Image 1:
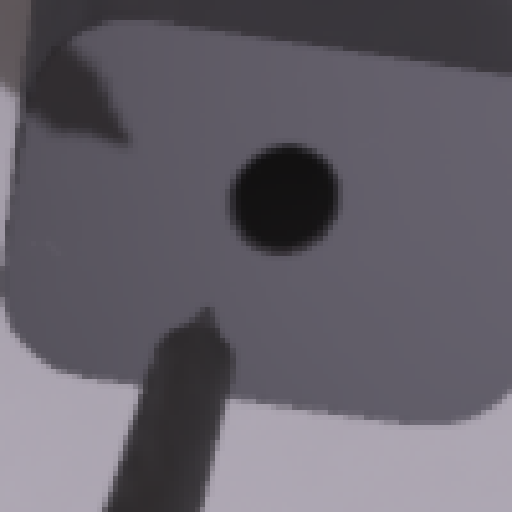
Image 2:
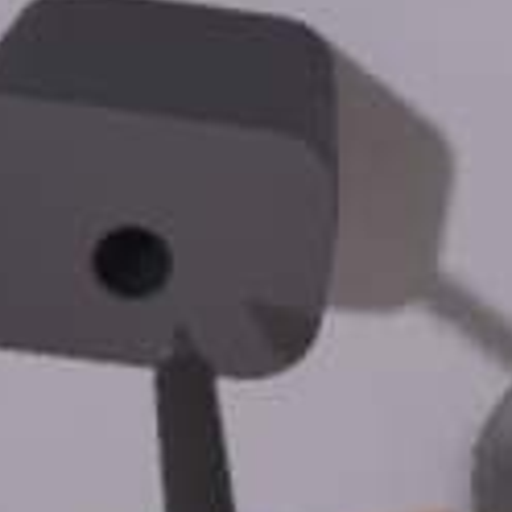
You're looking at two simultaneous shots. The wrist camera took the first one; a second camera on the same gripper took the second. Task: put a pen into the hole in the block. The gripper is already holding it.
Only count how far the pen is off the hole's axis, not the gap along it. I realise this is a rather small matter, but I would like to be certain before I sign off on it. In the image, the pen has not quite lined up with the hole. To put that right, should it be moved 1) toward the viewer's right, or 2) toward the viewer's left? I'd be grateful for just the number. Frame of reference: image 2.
2

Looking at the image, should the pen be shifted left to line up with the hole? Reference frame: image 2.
Yes

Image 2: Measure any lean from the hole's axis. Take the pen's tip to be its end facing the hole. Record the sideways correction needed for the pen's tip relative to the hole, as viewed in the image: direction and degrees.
Right, 8°

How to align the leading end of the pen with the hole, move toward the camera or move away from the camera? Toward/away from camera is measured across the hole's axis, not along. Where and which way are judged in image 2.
Away

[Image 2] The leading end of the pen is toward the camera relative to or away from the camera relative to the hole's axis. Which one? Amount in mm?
3.2 mm toward

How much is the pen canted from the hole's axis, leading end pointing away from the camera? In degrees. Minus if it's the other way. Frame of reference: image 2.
-2
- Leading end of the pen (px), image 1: (208, 309)
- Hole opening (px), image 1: (284, 200)
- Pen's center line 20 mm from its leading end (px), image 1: (186, 388)
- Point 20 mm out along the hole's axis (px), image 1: (296, 277)
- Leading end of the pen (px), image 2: (178, 326)
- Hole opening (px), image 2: (132, 264)
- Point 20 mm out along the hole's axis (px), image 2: (115, 317)
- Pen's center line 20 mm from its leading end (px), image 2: (187, 403)
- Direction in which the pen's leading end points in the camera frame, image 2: [-0.16, -0.36, 0.92]
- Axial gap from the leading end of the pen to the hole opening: 25.4 mm
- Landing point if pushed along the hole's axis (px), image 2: (192, 257)
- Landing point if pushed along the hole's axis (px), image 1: (200, 209)
